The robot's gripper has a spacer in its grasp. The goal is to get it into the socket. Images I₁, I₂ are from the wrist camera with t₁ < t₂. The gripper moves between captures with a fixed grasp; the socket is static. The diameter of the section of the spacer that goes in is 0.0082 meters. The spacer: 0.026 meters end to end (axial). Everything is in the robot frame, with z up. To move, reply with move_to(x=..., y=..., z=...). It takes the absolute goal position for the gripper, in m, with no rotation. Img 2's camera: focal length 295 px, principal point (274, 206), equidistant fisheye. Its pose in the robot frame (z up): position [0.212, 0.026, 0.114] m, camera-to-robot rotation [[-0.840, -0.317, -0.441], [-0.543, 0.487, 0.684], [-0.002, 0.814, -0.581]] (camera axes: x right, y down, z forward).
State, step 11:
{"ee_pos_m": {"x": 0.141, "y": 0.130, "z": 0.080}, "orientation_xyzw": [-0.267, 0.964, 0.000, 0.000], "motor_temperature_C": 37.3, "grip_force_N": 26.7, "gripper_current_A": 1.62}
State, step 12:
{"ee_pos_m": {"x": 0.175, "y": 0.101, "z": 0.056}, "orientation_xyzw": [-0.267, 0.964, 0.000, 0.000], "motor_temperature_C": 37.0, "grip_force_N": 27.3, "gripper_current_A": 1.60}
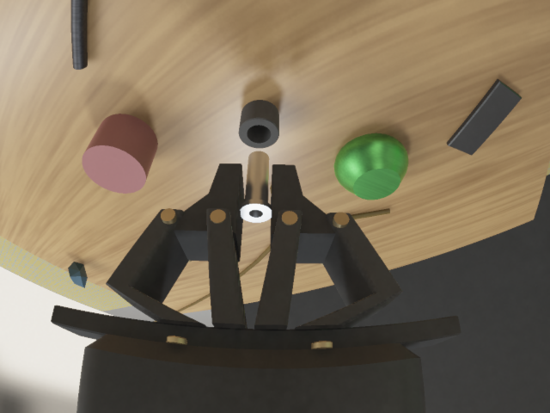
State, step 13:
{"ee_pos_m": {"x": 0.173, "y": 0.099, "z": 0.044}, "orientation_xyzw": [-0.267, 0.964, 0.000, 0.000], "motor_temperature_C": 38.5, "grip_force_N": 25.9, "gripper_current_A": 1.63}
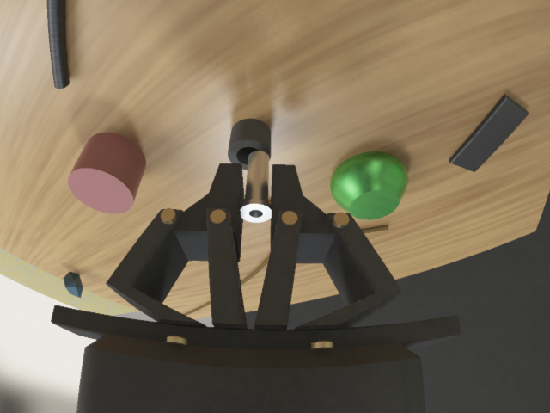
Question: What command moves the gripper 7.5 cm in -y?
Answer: move_to(x=0.173, y=0.024, z=0.044)
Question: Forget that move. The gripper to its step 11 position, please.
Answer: move_to(x=0.141, y=0.130, z=0.080)
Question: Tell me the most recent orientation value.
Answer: [-0.267, 0.964, 0.000, 0.000]
